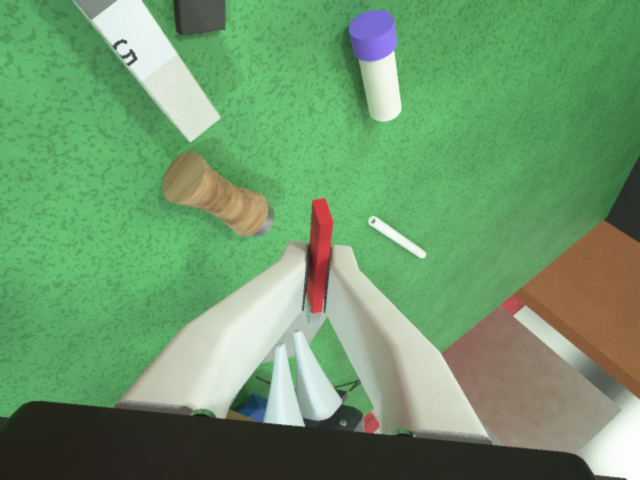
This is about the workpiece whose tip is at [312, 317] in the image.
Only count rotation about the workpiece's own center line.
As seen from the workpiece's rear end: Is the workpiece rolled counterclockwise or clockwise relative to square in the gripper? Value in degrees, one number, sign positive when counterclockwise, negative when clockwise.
+19
